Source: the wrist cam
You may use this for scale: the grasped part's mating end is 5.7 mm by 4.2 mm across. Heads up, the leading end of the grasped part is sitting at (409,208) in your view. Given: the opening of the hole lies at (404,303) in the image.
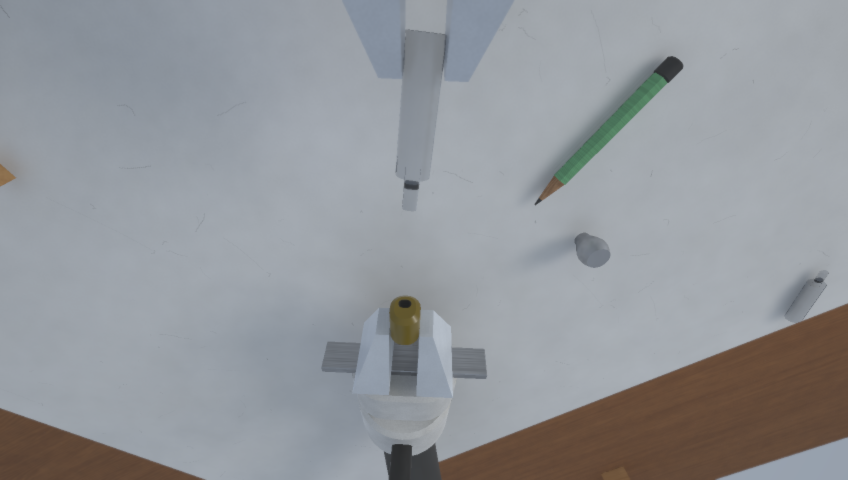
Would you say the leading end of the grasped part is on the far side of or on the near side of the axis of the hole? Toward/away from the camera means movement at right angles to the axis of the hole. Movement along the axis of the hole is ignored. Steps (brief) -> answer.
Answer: Tip at (409,208), hole at (404,303)
Gap along the axis ≈ 58.6 mm
Pushed straight in, it lands at (408,296)
Its miss has a component of 6.9 px to the far side
Scale that way ≈ 1.65 px/mm
Offset = 6.9 / 1.65 = 4.2 mm
=> far side

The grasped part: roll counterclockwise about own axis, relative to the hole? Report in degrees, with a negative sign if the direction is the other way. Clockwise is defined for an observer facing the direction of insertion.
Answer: -3

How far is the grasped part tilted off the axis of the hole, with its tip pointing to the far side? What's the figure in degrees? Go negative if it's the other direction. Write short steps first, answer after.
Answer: If it were straight, the grasped part would be seen about 49° from end-on
It's seen about 65° from end-on
Its tail end leans 65 - 49 = 16° to the far side, so its tip points to the near side
=> -16

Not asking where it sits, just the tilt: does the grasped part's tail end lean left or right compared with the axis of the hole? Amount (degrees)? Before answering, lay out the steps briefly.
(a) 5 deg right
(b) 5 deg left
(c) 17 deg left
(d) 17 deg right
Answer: Tip at (409,208)
50 mm back along its center line: (423,65)
If it were straight, that would be at (410,75)
The difference has a component of 13.5 px right
At about 3.32 px/mm, that's 13.5 / 3.32 = 4.1 mm
Its tail end leans asin(4.1 / 50) = 5° that way, so its tip points left
=> a

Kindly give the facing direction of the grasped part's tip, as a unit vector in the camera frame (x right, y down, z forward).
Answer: [-0.11, 0.86, 0.50]

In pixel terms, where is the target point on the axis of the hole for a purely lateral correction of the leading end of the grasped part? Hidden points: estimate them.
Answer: (404,215)
